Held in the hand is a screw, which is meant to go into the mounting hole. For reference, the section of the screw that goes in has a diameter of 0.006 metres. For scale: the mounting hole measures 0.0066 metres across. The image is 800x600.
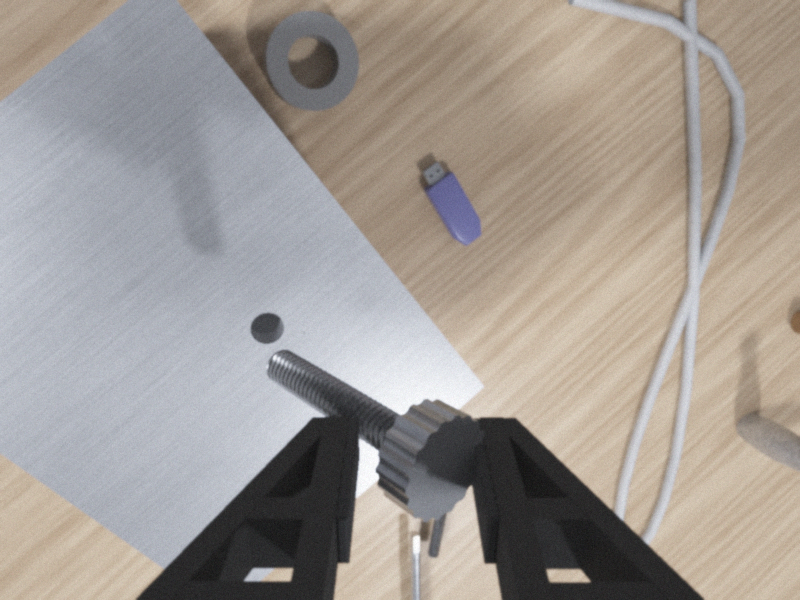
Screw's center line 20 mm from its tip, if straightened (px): [299, 420]
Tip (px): [280, 365]
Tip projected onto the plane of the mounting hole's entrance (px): [267, 327]
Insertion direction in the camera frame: [-0.31, -0.29, 0.90]
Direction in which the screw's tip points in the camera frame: [-0.68, -0.26, 0.69]
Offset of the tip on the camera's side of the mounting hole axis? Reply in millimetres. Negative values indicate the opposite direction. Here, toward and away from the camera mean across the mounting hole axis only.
0.2
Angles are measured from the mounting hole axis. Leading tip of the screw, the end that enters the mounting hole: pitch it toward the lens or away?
Away
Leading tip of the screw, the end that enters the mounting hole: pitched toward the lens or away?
Toward the lens
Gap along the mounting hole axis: 19.1 mm
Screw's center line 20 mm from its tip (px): [353, 410]
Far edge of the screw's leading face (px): [283, 379]
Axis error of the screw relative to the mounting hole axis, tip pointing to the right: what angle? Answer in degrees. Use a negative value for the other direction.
-23
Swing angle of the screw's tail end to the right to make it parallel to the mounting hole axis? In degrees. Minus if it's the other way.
-23
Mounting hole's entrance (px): [267, 328]
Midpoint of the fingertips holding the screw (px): [413, 437]
